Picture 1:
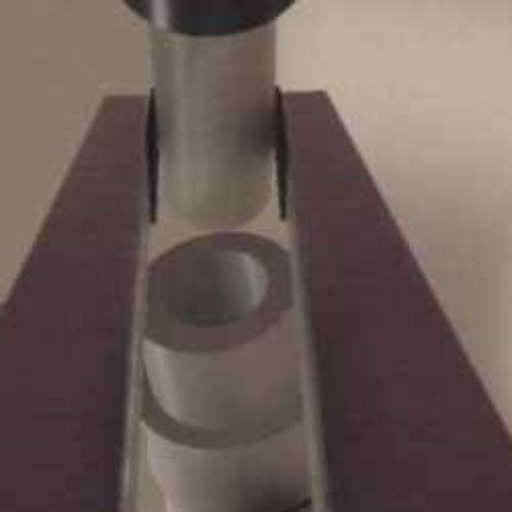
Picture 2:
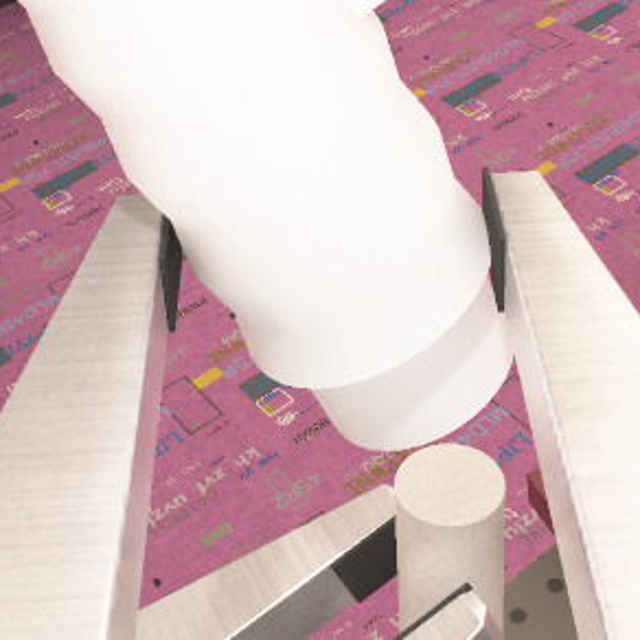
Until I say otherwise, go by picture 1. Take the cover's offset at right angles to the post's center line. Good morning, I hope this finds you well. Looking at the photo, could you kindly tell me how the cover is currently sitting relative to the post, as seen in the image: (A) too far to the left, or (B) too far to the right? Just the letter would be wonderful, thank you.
A
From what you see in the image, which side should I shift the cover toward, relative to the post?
The right
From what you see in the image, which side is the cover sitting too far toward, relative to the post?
The left
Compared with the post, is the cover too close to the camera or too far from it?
Too close
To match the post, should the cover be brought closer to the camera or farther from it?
Farther
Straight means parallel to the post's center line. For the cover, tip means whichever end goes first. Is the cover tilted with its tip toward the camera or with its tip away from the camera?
It's tilted 22° with its tip away from the camera.
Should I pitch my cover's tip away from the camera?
No.
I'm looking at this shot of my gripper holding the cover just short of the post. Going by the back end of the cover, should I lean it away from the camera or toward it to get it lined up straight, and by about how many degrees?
Away from the camera, 22°
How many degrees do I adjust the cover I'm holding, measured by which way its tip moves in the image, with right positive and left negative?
9°
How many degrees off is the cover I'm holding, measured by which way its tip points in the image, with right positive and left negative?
-9°
